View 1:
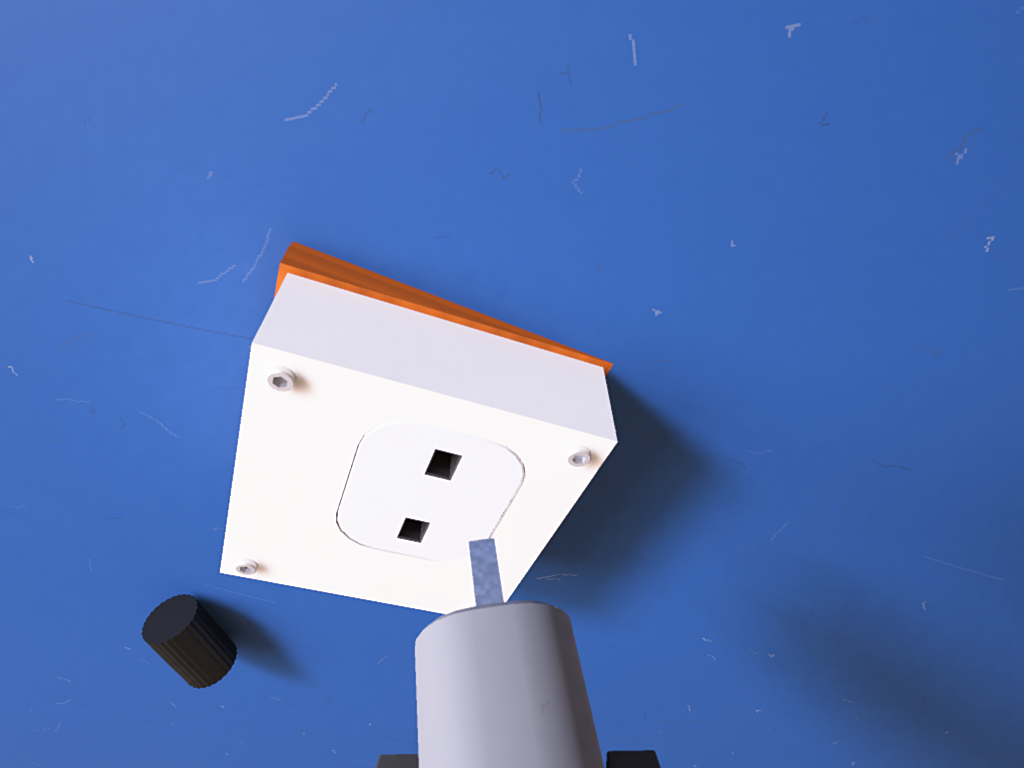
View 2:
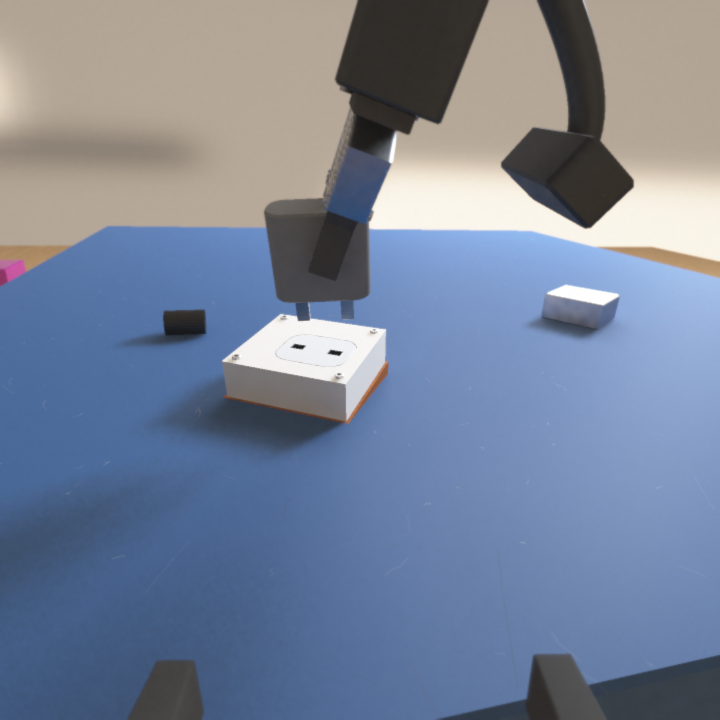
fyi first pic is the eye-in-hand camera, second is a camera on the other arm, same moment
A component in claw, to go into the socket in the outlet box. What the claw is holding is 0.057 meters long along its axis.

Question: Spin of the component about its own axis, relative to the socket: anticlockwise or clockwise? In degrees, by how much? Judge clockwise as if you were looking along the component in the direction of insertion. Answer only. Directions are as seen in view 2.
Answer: anticlockwise, 21°
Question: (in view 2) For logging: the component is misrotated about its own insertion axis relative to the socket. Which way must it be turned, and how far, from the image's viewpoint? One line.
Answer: clockwise 21 degrees
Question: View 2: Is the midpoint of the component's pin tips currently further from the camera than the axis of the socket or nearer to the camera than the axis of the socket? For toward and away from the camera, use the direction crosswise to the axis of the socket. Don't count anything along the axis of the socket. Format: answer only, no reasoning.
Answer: nearer
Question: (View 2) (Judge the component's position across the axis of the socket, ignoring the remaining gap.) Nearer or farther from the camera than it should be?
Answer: nearer
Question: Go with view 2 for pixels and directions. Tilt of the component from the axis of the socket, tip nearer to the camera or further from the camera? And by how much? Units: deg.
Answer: further, 8°
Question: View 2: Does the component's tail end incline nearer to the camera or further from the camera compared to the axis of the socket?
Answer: nearer
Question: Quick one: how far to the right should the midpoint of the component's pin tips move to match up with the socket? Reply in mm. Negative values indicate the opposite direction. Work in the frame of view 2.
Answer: -5.8
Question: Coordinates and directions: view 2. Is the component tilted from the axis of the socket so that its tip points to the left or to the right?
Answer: right
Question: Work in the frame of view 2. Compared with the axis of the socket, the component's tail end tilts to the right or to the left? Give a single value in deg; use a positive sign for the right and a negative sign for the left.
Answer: -2
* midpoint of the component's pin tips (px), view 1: (484, 585)
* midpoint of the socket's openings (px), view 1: (427, 499)
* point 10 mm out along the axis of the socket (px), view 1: (422, 540)
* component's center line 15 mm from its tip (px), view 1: (496, 675)
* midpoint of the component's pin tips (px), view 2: (326, 318)
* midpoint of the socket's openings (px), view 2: (316, 349)
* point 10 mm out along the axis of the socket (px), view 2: (315, 333)
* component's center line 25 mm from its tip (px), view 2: (322, 273)
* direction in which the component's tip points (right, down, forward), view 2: [0.03, 0.80, 0.60]
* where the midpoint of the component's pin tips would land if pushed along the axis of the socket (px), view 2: (327, 360)
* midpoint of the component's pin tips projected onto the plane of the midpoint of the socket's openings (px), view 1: (487, 477)
